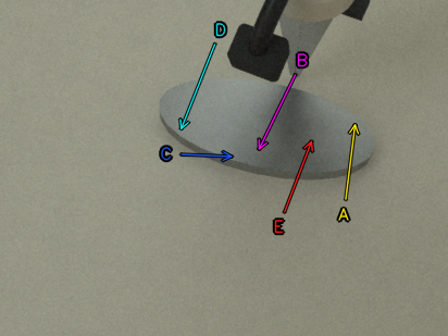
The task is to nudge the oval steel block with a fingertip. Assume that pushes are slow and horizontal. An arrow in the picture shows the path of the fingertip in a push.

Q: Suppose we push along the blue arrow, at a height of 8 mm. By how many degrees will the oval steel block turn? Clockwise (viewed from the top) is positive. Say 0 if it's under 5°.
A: 0
